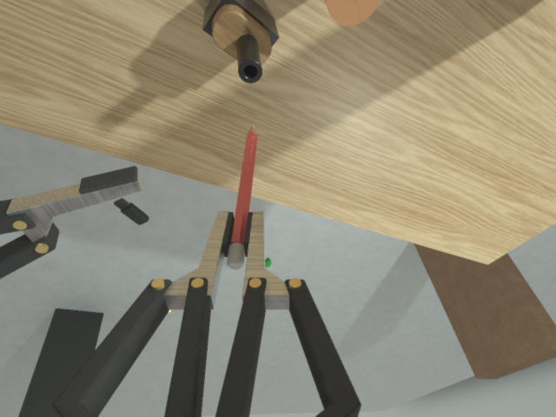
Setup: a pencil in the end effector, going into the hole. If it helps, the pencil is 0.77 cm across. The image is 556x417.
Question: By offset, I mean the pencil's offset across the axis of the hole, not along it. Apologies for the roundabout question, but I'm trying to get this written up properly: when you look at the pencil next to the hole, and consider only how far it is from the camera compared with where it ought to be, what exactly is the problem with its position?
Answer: It's too far from the camera
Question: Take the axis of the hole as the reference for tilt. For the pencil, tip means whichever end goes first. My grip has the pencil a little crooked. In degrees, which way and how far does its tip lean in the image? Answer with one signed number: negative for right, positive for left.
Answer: -8°
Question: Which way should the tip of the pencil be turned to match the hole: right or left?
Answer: Left
